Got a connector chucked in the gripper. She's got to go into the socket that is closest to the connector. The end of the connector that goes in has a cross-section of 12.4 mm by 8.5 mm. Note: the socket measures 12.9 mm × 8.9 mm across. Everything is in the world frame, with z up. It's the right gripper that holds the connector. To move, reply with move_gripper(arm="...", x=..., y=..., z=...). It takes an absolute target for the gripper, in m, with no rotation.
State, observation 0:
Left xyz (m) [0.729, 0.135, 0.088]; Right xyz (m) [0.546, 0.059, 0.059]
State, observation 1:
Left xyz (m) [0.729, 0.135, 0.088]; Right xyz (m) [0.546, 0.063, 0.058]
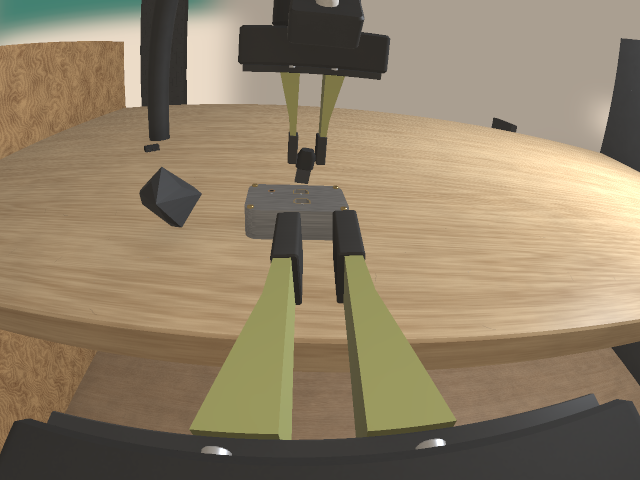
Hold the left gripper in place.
move_gripper(arm="left", x=0.729, y=0.135, z=0.088)
